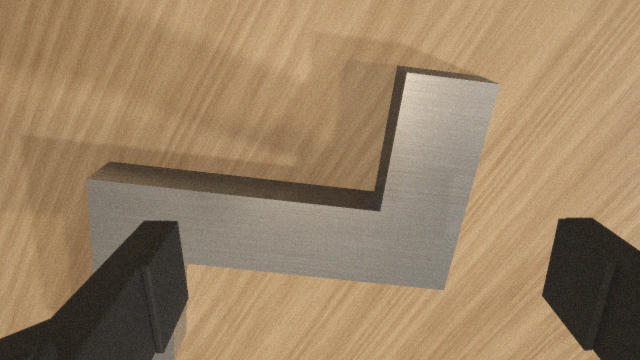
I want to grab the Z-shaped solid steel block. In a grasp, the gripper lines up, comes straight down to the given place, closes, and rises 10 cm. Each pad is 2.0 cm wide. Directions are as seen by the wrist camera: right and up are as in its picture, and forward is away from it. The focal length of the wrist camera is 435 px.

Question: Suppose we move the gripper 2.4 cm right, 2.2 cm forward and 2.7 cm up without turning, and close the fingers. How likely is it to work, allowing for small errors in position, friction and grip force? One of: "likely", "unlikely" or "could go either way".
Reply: likely
